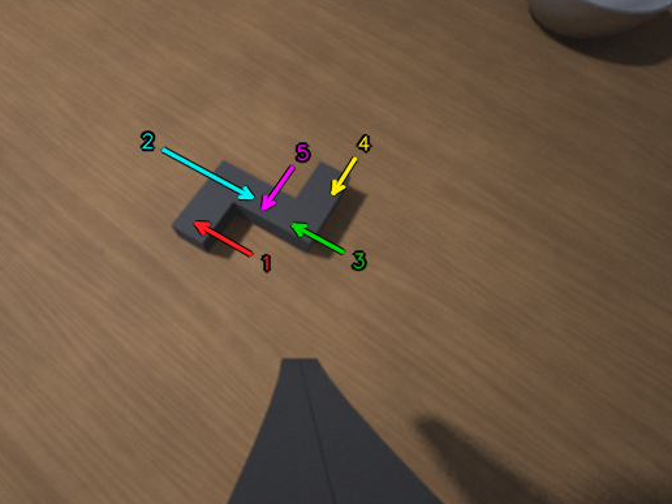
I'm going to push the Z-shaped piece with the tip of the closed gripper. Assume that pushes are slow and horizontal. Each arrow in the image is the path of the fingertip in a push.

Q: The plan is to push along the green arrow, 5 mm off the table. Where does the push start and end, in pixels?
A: From [342, 251] to [293, 225]

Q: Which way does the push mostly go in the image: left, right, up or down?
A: left

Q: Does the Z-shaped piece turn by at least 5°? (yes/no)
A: no
